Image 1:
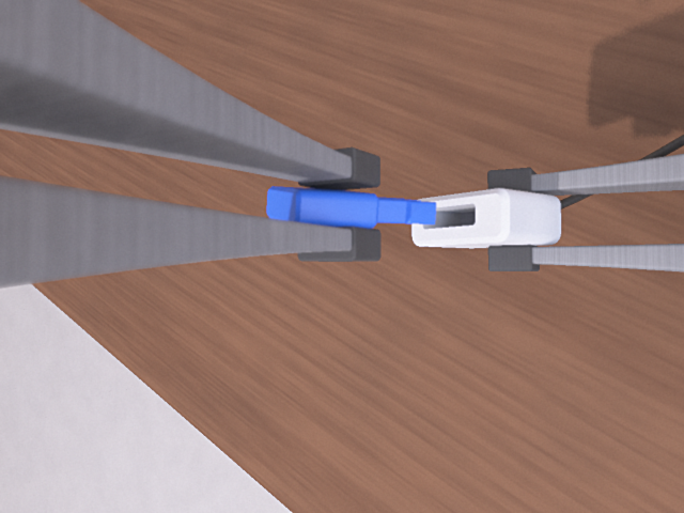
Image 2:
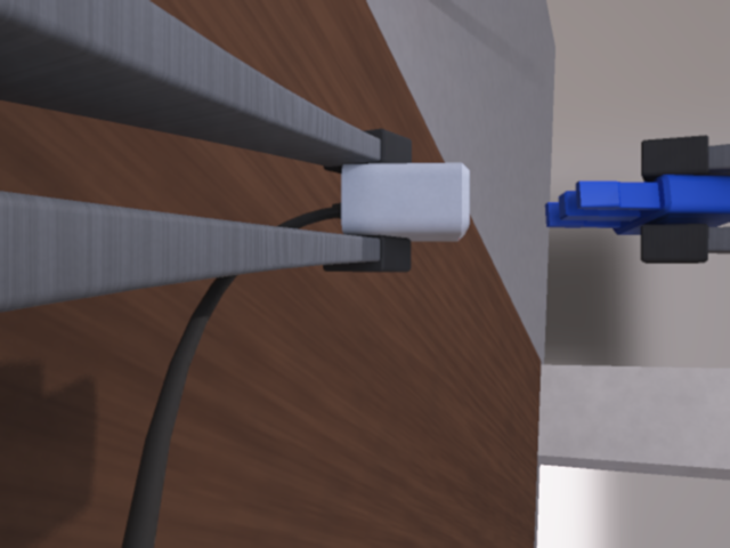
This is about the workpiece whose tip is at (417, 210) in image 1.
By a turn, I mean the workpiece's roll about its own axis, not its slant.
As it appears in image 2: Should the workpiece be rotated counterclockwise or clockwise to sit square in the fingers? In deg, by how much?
9.8 degrees clockwise
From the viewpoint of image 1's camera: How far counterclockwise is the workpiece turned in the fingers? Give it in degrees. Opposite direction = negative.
-9.8
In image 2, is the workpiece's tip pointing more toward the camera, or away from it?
Toward
